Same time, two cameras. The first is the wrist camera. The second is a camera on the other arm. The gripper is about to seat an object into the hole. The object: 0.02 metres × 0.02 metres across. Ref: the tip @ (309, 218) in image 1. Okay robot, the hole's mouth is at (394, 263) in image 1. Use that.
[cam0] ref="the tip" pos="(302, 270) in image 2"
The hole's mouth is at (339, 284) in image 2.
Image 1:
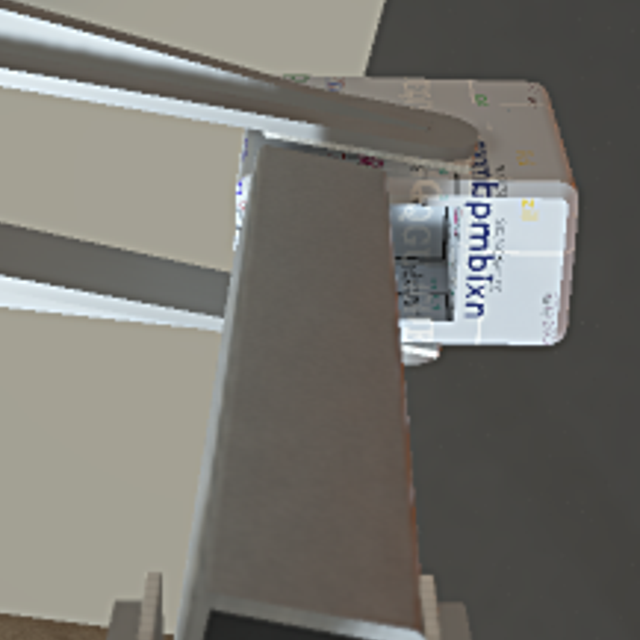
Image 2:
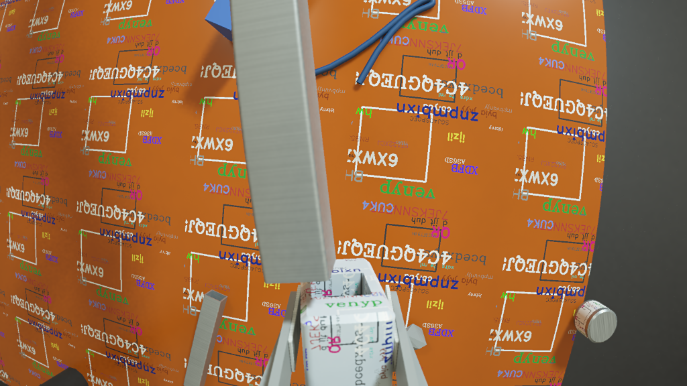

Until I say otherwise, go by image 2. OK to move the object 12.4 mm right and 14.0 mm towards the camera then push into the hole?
No. That move goes the wrong way. Tilt the object's tail end 5 degrees right, pivoting on its tip. Twist it 11 degrees counterclockwise, as seen from its tail end. Shift the object 12.4 mm right and 14.0 mm away from the camera. Then push it straight in.
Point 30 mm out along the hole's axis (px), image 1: (398, 355)
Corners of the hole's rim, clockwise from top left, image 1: (331, 203), (461, 206), (454, 321), (328, 318)
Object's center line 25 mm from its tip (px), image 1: (307, 279)
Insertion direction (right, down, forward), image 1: [0.04, -0.40, 0.92]
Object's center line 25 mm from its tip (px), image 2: (291, 193)
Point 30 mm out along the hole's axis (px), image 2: (337, 203)
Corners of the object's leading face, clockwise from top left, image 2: (279, 260), (336, 257), (329, 281), (263, 283)
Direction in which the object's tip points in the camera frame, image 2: [0.11, 0.98, 0.18]
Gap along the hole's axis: 11.5 mm
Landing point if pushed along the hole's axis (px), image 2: (303, 302)
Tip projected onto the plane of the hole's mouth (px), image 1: (311, 187)
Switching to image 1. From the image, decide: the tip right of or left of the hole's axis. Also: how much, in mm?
13.1 mm left
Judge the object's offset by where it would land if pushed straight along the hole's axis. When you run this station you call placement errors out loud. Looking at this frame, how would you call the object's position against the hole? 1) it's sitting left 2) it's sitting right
1
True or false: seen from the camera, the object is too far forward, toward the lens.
True
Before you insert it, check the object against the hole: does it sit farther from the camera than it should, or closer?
Closer
